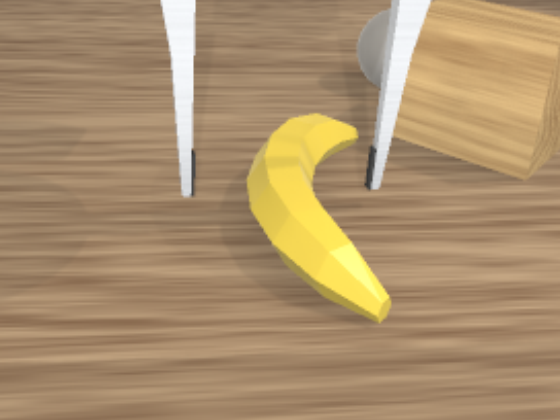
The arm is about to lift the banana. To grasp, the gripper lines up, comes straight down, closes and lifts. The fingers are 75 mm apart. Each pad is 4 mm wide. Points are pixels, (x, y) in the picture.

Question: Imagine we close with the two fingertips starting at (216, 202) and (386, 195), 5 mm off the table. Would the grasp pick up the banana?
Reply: Yes.
